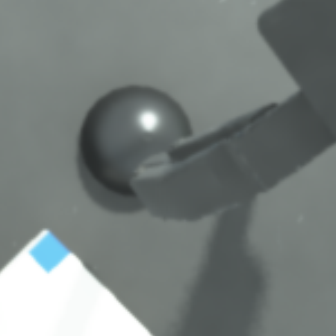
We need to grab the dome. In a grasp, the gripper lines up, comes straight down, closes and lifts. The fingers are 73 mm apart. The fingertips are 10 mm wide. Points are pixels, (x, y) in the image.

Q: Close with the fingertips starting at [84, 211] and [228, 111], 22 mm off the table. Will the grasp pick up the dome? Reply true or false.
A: false
